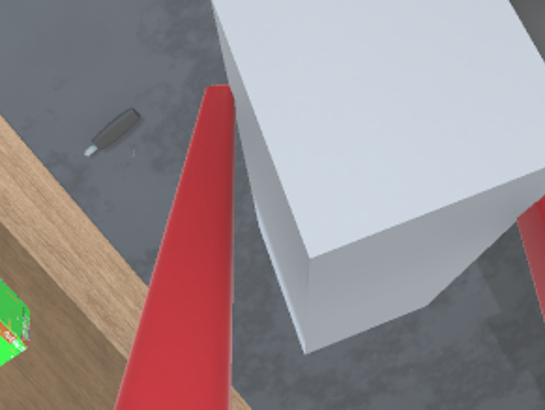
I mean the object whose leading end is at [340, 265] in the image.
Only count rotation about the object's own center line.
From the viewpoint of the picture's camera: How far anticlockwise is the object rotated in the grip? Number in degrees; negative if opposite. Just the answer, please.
20

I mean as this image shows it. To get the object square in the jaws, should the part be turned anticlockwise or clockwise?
clockwise

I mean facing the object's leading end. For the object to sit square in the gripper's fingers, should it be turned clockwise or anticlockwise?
anticlockwise
